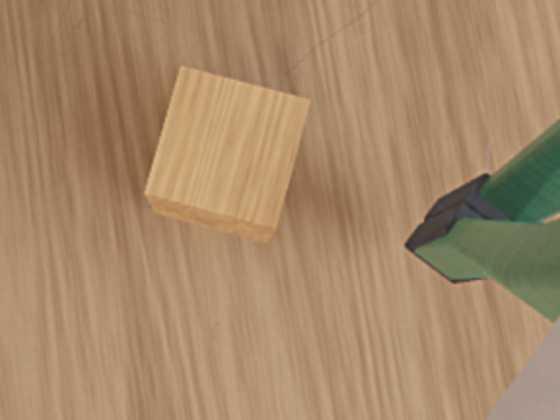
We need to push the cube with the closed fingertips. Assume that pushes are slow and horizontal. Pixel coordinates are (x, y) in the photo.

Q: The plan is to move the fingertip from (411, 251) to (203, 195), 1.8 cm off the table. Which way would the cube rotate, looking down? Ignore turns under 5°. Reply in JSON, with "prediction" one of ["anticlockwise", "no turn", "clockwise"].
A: {"prediction": "clockwise"}

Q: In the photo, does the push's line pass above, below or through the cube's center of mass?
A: Below it
